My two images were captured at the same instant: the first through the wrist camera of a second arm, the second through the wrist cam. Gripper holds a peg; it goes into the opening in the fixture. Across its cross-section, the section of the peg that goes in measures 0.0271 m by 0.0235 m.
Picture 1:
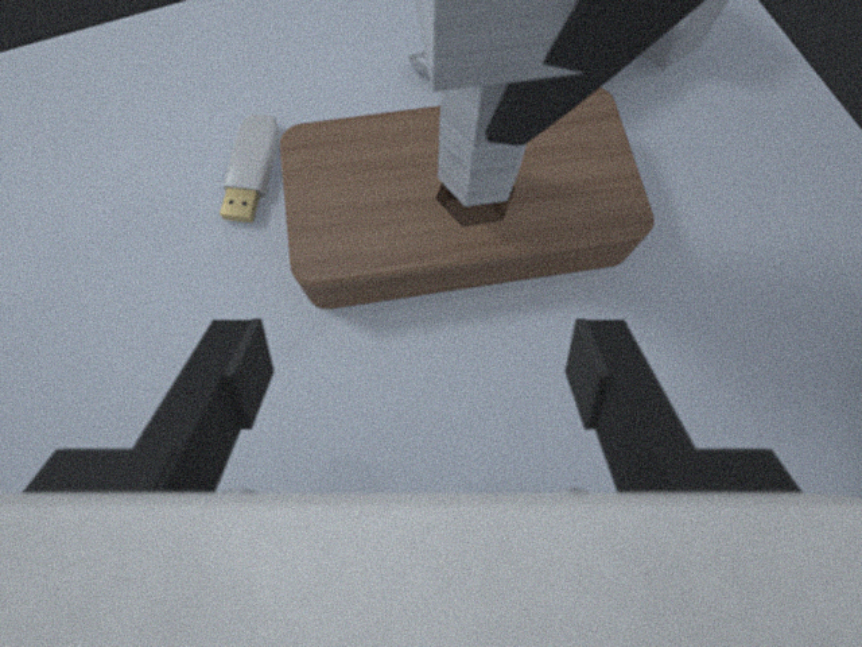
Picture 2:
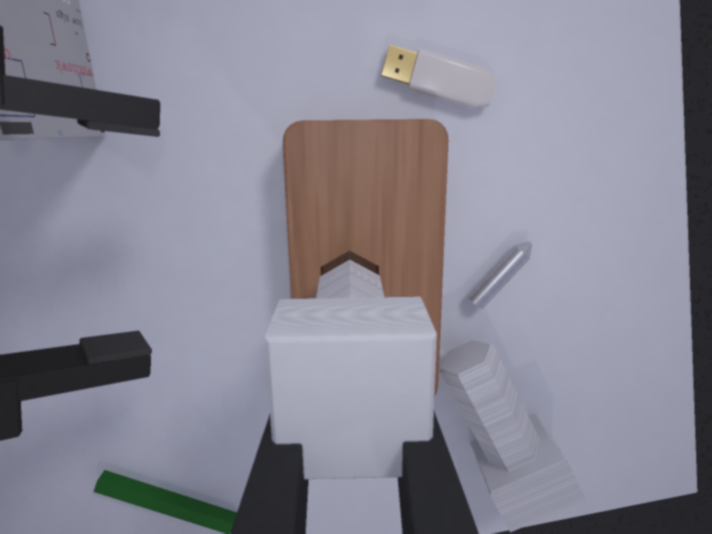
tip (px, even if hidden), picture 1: (478, 173)
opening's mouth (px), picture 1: (475, 192)
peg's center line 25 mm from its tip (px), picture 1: (488, 119)
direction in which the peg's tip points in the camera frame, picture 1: [-0.01, 0.30, 0.95]
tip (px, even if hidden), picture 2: (350, 291)
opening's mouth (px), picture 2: (350, 282)
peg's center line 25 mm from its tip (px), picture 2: (350, 315)
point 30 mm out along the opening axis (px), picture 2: (350, 309)
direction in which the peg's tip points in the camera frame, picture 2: [-0.02, -0.28, 0.96]
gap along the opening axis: 11.3 mm
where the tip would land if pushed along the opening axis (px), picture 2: (350, 282)
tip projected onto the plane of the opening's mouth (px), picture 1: (475, 192)

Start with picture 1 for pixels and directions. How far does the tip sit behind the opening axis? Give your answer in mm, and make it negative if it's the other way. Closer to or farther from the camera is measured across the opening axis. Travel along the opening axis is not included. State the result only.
0.0
